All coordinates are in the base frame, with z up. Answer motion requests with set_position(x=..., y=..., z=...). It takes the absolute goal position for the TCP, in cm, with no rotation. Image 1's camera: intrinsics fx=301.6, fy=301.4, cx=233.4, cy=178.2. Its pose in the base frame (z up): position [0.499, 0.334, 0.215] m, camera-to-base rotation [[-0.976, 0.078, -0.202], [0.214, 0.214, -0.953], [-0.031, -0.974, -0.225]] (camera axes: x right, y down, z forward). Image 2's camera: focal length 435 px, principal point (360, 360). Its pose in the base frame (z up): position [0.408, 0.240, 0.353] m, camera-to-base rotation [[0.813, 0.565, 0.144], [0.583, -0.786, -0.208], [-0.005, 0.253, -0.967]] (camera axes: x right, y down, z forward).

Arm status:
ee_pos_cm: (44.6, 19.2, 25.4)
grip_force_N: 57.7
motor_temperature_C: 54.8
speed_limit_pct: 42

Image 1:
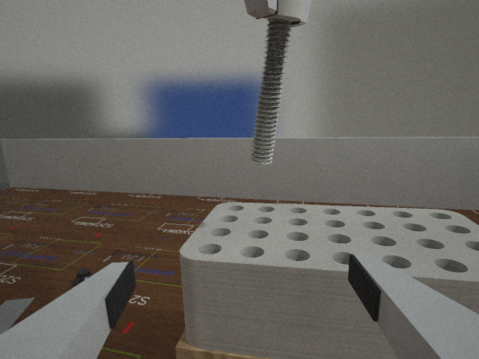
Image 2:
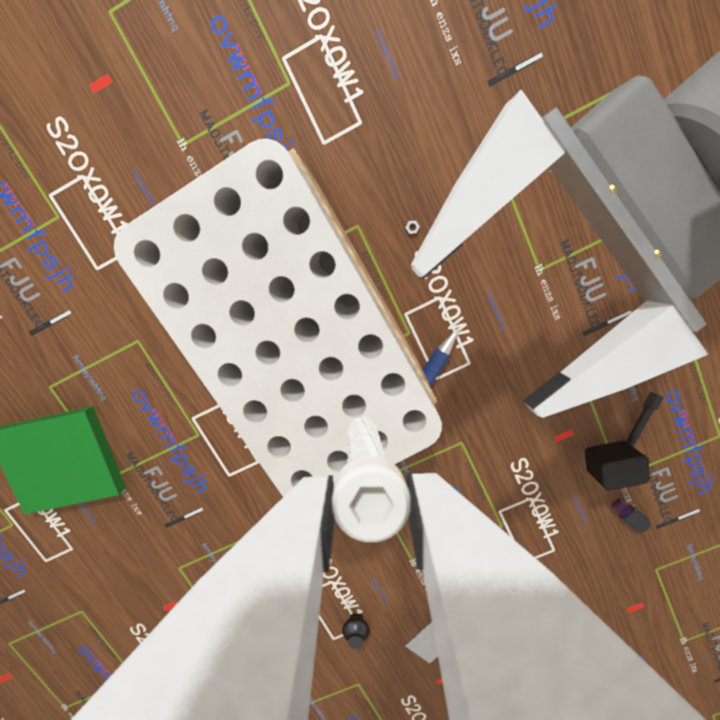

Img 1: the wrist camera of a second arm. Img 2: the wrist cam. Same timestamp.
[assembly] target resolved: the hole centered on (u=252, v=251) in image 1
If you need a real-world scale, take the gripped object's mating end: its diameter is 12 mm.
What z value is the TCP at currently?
25.4

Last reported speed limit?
42%

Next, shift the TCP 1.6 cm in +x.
set_position(x=46.2, y=19.2, z=25.4)
